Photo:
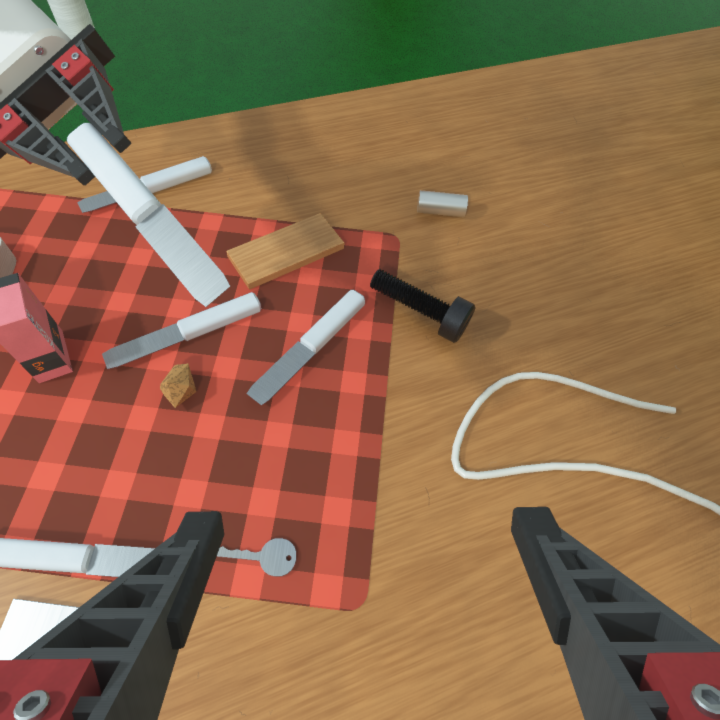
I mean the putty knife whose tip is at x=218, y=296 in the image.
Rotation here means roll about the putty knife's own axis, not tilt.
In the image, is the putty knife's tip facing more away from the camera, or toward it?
toward
